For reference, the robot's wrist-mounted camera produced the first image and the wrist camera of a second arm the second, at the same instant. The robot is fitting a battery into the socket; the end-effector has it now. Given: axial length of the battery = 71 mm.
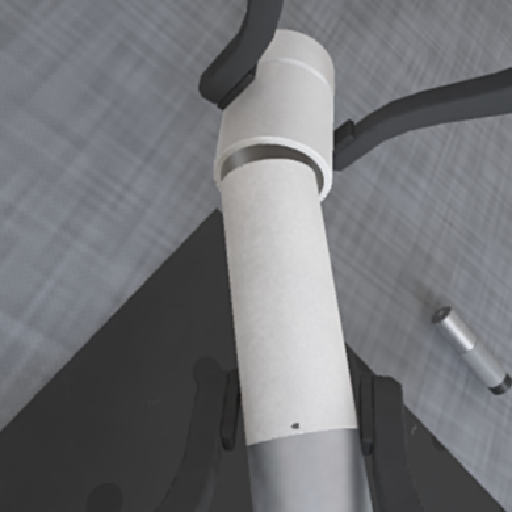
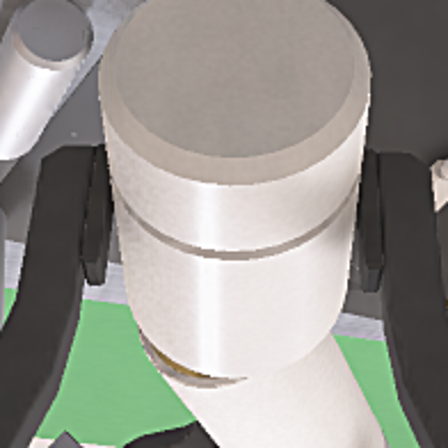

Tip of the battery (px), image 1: [268, 182]
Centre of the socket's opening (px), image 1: [272, 180]
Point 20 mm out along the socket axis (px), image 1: [265, 252]
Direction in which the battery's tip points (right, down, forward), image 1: [-0.15, -0.91, 0.39]
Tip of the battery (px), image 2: [217, 299]
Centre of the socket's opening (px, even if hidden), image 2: [236, 270]
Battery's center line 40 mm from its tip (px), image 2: [297, 422]
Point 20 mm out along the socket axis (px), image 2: [236, 350]
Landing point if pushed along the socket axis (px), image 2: [216, 285]
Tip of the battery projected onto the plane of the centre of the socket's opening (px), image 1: [269, 171]
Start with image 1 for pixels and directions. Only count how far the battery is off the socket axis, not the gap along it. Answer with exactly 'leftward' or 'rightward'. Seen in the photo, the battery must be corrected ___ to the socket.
rightward
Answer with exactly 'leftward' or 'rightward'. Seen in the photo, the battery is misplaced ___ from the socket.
leftward
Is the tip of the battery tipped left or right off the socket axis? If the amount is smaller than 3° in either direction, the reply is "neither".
Left
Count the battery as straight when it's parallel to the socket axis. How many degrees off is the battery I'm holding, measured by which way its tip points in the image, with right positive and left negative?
-12°
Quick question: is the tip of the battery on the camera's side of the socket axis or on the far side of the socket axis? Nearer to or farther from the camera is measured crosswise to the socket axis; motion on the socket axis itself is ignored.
Camera's side
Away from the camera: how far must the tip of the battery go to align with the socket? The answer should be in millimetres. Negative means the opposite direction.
2.9
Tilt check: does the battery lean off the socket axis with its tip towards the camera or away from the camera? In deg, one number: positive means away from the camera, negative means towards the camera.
-11
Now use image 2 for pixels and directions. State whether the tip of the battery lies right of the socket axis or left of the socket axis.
Left
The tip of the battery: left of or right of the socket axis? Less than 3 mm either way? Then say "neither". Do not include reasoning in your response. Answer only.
neither
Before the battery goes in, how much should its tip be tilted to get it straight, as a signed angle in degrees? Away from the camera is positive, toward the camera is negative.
+2°
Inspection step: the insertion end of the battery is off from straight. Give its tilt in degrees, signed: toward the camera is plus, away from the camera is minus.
2°
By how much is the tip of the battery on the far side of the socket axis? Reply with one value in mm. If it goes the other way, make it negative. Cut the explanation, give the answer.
-1.9
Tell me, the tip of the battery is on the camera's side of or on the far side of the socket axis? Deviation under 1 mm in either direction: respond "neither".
Camera's side
